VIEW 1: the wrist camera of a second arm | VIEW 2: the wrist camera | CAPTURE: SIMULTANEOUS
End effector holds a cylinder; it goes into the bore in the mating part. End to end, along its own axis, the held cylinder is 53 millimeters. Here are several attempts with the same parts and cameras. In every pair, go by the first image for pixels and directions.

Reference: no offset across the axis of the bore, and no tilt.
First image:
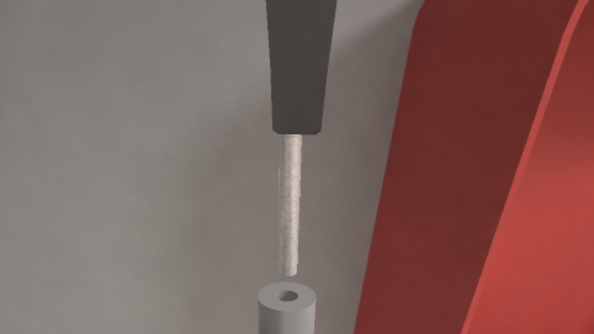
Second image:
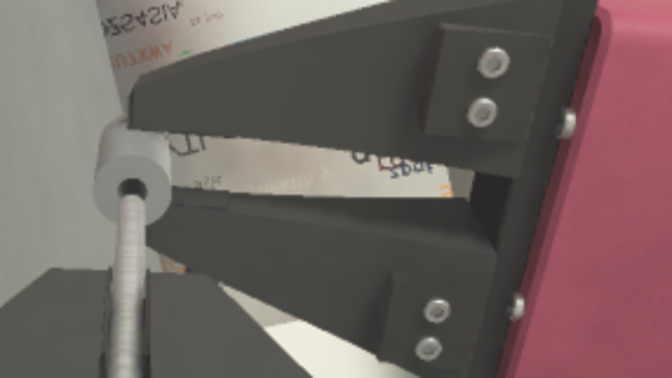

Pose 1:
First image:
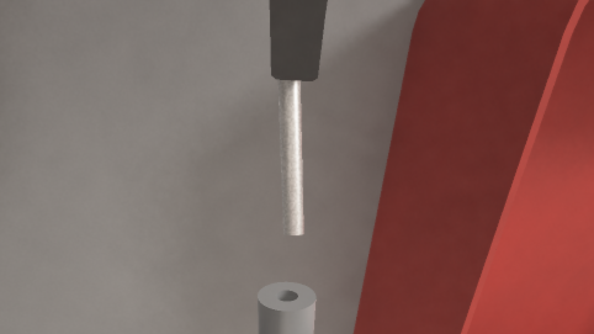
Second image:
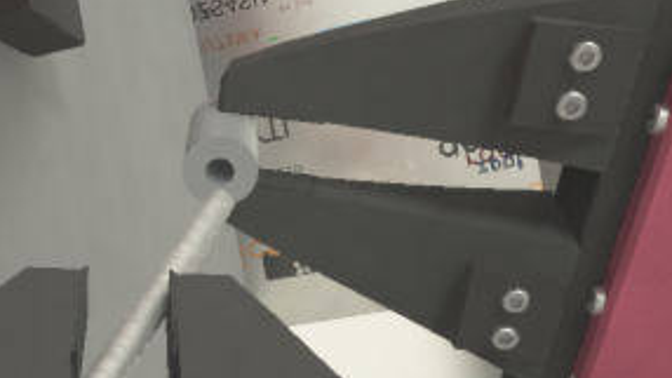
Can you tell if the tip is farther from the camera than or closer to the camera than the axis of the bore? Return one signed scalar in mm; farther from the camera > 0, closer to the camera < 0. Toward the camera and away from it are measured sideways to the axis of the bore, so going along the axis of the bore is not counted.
-0.5

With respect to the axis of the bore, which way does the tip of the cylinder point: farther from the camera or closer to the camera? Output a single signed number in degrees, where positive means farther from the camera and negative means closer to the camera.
-14.9
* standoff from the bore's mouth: 15.2 mm

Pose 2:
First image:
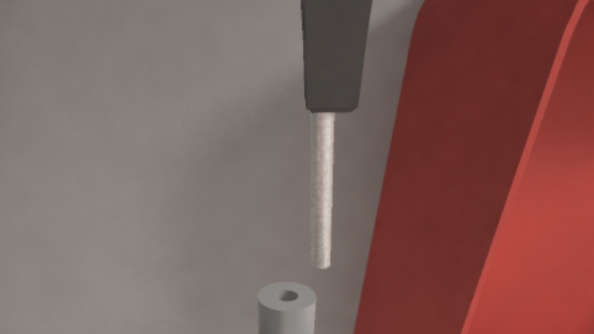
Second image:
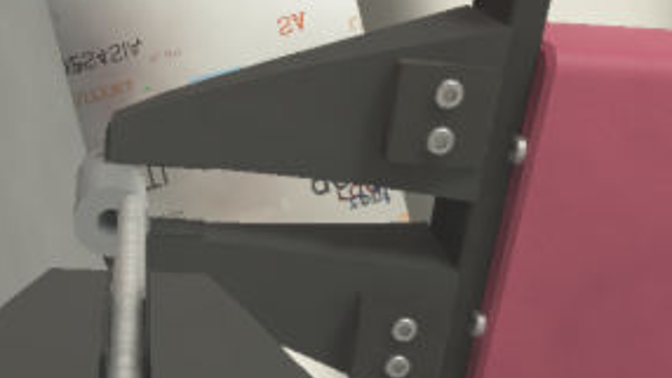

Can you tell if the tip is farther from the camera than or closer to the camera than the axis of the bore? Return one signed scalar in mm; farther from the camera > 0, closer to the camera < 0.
-2.7

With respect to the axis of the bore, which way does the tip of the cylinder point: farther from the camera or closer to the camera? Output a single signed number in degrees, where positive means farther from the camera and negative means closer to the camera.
-2.6
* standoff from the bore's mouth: 9.6 mm

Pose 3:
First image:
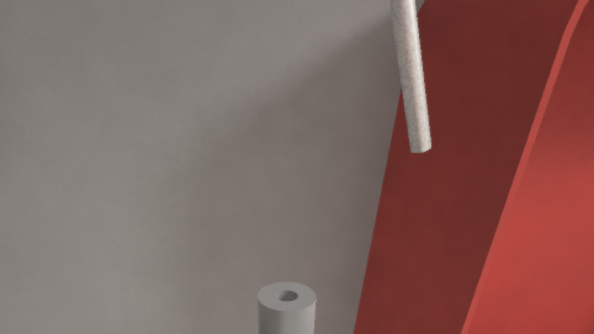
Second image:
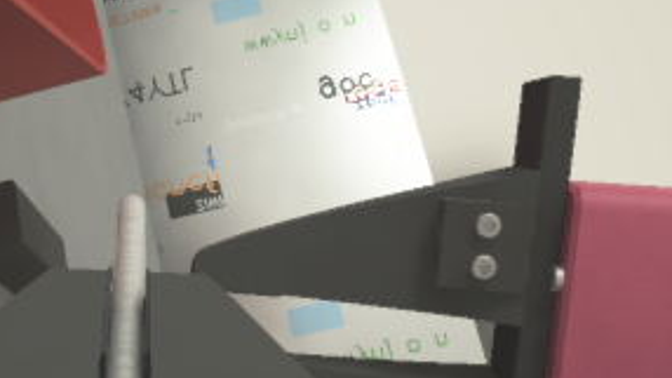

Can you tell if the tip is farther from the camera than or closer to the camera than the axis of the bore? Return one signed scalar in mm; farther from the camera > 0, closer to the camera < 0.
+14.9

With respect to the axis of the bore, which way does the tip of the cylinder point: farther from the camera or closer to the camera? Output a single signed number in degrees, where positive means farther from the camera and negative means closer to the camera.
+8.2
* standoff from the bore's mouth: 30.5 mm
